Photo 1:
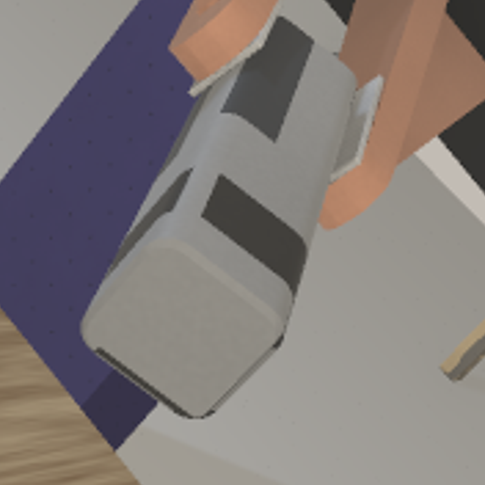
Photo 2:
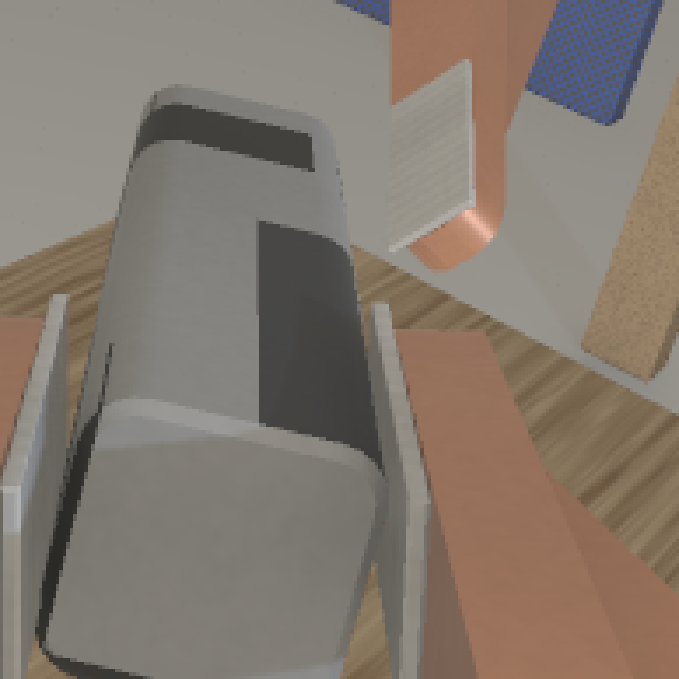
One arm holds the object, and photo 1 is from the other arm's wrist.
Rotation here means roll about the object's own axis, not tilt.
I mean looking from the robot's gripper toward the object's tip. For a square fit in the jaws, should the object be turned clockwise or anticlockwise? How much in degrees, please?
12.3° anticlockwise

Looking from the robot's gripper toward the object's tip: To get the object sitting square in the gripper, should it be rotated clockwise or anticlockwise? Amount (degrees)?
12.3° anticlockwise

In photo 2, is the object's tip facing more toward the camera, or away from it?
away

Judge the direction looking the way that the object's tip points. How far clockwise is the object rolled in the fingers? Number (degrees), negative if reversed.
12.3
